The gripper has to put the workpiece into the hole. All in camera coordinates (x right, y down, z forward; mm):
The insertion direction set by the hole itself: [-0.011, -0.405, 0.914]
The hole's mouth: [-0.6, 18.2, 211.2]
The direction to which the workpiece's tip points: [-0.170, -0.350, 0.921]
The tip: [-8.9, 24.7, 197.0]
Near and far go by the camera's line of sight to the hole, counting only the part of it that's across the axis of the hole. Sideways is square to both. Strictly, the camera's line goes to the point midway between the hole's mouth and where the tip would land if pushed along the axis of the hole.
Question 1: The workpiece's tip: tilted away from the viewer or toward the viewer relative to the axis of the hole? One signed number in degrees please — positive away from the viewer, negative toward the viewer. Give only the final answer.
3.3

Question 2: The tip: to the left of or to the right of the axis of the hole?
Left

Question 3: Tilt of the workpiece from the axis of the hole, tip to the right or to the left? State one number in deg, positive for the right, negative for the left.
-9.1
